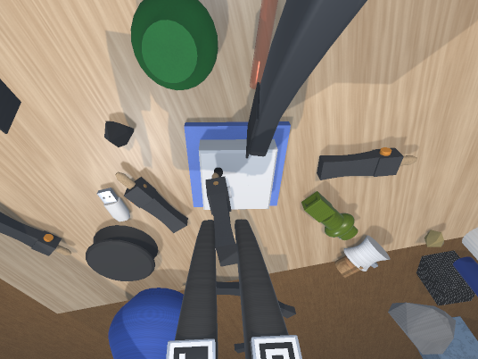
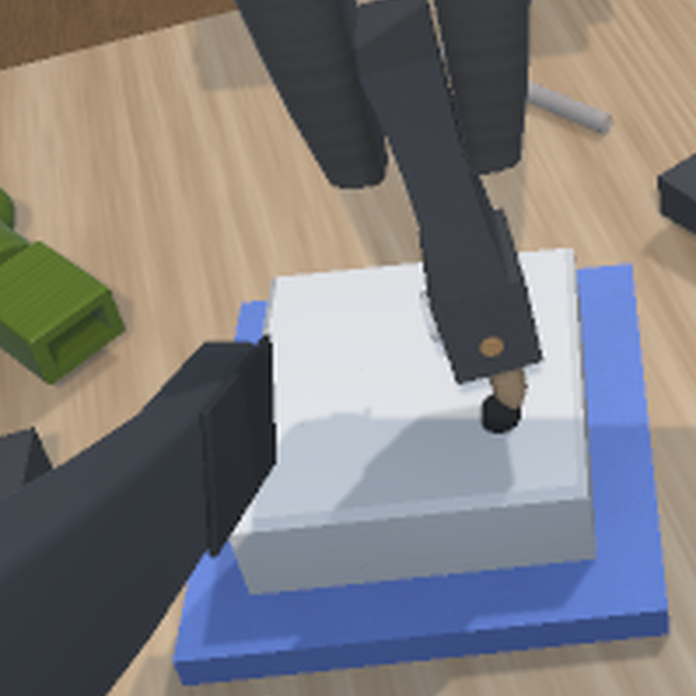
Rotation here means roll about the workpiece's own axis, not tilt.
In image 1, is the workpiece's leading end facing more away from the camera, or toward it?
Away
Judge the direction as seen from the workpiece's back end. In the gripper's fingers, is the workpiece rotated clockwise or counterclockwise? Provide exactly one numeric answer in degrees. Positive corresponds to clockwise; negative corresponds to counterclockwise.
-9
